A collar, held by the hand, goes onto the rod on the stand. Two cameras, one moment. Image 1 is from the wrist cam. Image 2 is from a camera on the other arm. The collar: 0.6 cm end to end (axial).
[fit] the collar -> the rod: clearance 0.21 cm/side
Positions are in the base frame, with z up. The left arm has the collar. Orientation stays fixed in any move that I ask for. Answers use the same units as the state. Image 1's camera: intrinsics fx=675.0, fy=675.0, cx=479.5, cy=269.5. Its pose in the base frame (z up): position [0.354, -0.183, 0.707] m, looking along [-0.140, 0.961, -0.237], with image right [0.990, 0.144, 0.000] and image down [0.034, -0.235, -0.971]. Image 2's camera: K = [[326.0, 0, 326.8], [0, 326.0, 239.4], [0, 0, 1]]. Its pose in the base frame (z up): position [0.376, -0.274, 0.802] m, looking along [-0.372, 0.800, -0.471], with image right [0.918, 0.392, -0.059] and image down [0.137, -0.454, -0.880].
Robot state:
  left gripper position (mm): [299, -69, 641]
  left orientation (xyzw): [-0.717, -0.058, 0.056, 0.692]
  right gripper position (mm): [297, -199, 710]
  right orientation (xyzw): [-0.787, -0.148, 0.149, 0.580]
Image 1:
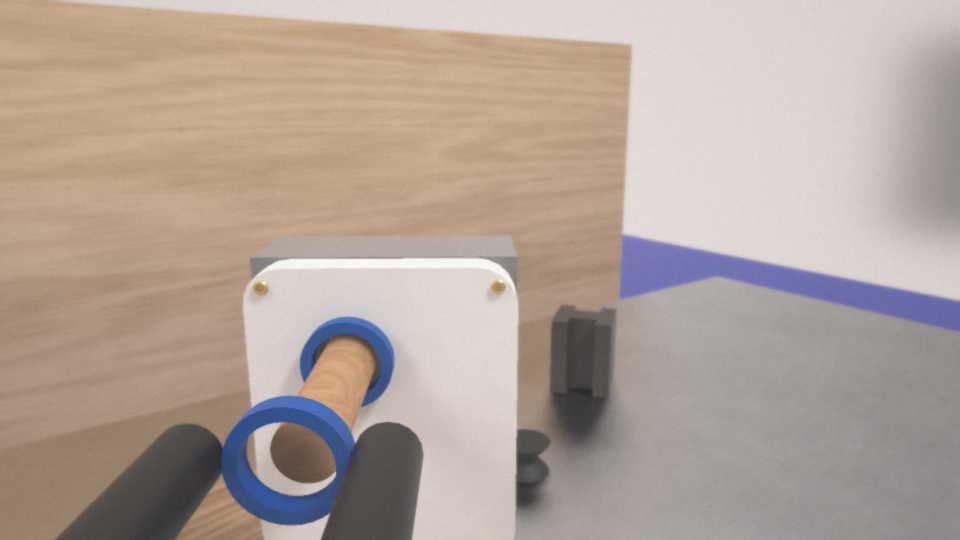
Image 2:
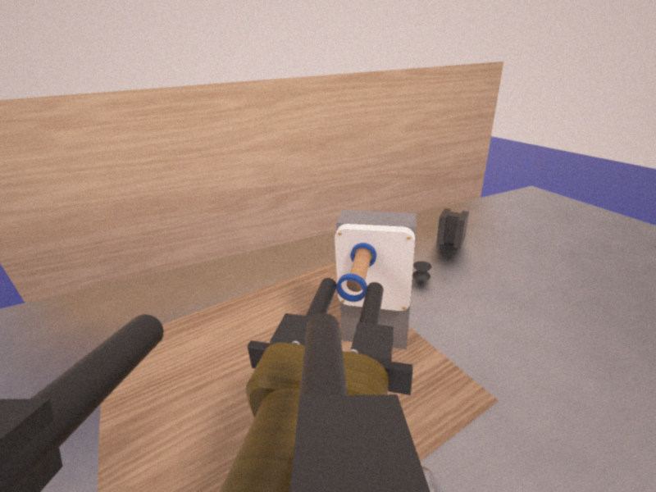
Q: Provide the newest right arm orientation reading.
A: [-0.787, -0.148, 0.149, 0.580]
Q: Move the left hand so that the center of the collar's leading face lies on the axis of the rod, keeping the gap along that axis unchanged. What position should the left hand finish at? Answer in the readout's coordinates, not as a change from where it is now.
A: [301, -69, 640]
